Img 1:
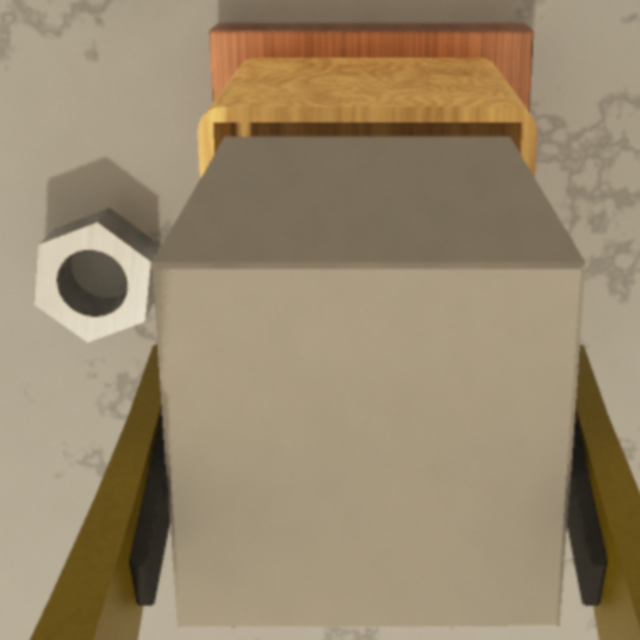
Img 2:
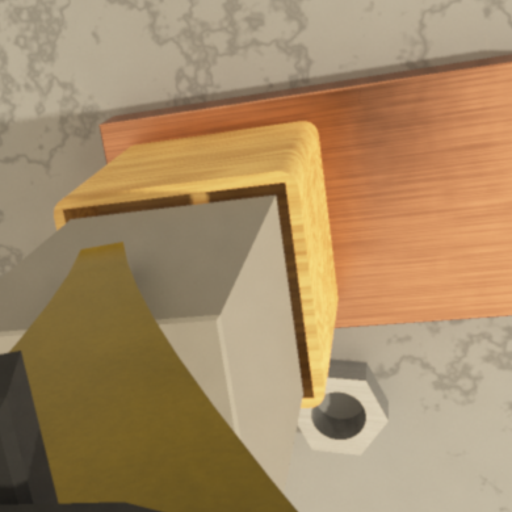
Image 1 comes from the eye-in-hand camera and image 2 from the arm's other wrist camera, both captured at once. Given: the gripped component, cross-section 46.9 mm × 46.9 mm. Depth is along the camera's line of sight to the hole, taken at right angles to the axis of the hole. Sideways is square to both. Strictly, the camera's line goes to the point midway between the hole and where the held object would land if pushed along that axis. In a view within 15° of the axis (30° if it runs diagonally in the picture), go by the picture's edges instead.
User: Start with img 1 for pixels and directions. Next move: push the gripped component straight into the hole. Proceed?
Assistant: Yes. It's lined up and straight, so slide it straight in.
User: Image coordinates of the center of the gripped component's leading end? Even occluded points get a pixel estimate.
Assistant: (367, 271)
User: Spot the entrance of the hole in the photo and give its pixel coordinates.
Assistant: (367, 269)
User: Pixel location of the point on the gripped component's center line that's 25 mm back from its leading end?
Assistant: (367, 323)
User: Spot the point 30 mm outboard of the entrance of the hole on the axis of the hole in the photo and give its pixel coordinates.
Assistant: (367, 332)
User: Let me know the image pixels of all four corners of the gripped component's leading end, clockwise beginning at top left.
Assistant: (228, 139), (505, 139), (495, 393), (239, 393)
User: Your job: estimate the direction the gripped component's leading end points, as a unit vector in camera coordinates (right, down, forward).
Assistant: [0.00, -0.35, 0.94]
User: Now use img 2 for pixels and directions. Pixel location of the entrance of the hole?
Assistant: (188, 303)
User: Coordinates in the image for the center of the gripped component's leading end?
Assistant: (187, 305)
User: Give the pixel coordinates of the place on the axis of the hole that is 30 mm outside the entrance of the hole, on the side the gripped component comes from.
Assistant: (157, 358)
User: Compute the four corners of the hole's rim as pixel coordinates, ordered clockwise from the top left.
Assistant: (62, 209), (285, 182), (314, 398), (105, 407)
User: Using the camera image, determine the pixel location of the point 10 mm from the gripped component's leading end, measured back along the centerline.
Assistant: (177, 322)
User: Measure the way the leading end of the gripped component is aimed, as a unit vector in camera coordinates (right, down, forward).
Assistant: [0.26, -0.35, 0.90]
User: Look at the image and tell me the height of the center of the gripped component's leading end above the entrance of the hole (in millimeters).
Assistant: 1.2
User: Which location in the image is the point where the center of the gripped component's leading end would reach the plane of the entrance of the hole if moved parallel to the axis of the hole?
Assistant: (188, 304)
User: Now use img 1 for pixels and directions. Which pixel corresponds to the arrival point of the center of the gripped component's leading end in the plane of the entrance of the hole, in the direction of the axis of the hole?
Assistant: (367, 269)
